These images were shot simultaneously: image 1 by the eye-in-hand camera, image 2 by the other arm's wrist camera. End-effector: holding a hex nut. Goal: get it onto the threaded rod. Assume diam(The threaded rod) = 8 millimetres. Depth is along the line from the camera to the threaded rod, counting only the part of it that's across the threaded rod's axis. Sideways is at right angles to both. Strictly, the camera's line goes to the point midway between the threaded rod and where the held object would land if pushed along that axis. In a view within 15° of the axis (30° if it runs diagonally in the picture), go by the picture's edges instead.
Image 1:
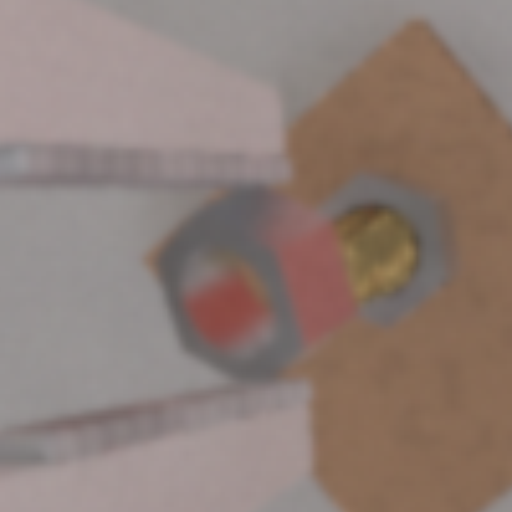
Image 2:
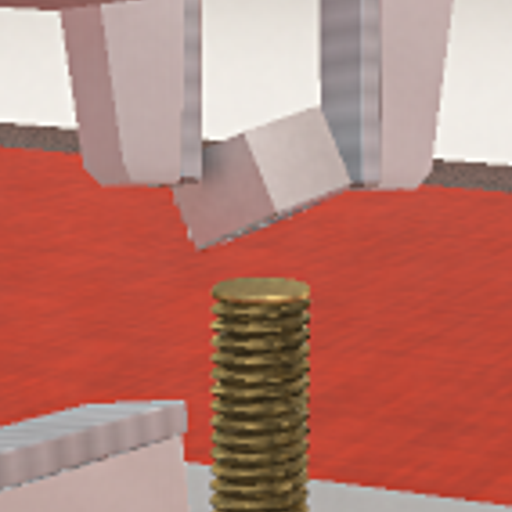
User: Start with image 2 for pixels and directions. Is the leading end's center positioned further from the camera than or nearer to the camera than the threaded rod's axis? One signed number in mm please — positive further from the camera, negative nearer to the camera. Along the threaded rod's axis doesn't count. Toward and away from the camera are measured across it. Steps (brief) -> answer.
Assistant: Image 2: leading end at (273,221), threaded rod at (261,286)
Image 1: leading end at (283,269), threaded rod at (310,277)
Let g be the gap along the axis, d the offset away from image 2's camera, and s the offset to the right in image 2
s ≈ 0.9 mm
In image 2 it looks 5.1 mm out along the axis: 0.98 g + 0.21 d = 5.1
In image 1 it looks -1.4 mm across the axis (down is positive): -0.75 d - 0.66 s = -1.4
Solving: g = 5.0 mm, d = 1.1 mm
So: 1.1
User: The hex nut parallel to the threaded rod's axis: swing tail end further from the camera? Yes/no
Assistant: No
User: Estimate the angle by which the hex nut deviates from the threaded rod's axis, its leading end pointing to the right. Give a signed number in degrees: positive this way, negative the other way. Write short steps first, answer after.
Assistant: Leading end at (273,221)
10 mm back along its center line: (224,103)
If it were straight, that would be at (274,93)
The difference has a component of 50.7 px to the left
At about 12.92 px/mm, that's 50.7 / 12.92 = 3.9 mm
Its tail end leans asin(3.9 / 10) = 23° that way, so its leading end points to the right
So: 23
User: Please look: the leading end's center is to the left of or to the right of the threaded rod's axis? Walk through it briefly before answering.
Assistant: Leading end at (273,221), threaded rod at (261,286)
Gap along the axis ≈ 5.0 mm
Pushed straight on, it lands at (272,283)
Its miss has a component of 11.6 px to the right
Scale that way ≈ 12.86 px/mm
Offset = 11.6 / 12.86 = 0.9 mm
So: Right
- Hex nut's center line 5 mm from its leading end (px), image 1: (242,293)
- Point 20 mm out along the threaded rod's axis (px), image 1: (220,315)
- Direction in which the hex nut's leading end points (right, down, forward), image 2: [0.39, 0.92, -0.03]
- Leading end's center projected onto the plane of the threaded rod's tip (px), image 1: (303,261)
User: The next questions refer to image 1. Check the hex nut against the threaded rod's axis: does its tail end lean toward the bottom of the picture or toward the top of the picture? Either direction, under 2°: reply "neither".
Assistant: Down
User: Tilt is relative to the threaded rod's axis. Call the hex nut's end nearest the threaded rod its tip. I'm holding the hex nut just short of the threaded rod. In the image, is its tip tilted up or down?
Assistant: Up
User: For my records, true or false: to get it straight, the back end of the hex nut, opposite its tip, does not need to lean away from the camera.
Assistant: True
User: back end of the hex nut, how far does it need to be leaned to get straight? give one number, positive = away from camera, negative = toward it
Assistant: -25°
